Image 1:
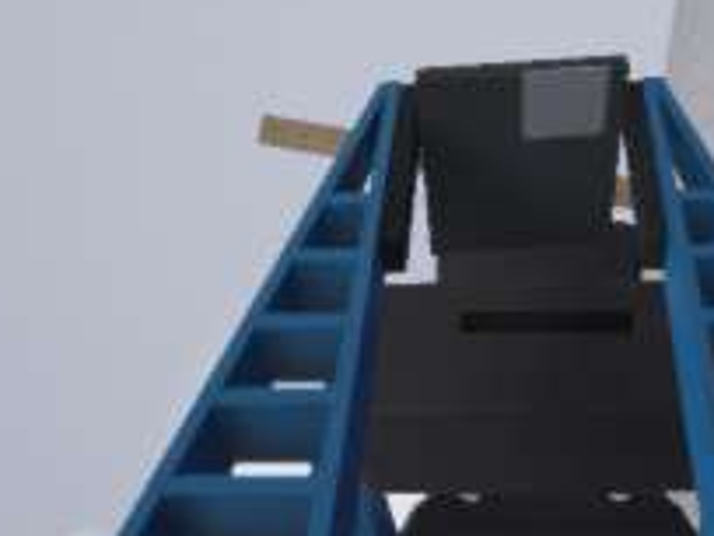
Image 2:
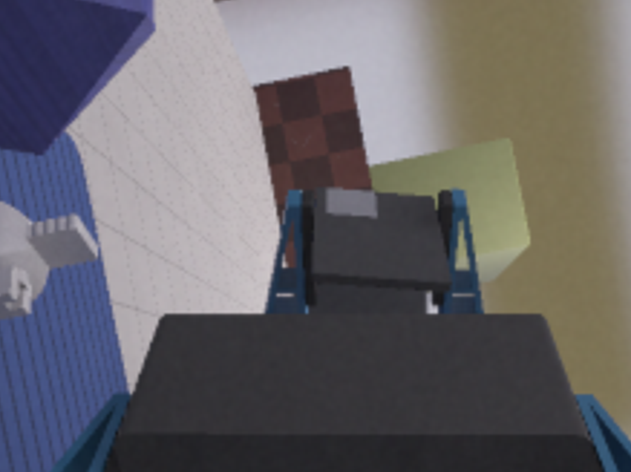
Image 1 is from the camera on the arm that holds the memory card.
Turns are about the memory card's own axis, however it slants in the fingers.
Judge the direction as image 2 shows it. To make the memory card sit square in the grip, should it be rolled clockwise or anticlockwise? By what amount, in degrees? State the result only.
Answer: 6 degrees anticlockwise
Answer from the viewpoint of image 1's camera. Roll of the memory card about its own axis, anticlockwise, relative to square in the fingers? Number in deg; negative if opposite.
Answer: 6
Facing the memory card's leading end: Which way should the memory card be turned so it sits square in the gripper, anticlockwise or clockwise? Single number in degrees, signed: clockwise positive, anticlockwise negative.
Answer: -6
